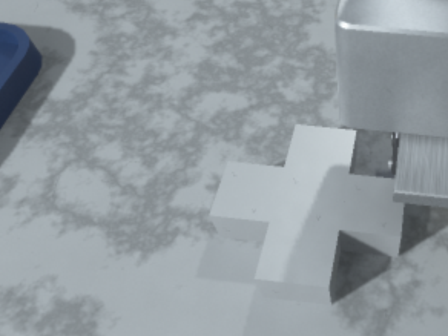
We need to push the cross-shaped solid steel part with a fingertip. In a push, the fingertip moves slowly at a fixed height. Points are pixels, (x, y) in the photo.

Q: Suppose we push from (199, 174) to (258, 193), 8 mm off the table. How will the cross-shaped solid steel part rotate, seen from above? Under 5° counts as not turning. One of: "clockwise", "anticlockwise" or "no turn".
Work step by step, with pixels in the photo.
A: In the photo, it goes mostly right.
The center of mass is at (312, 208).
The push's line passes through the center of mass.
Pushing right, through the center of mass, slides it with almost no turn.
Answer: no turn
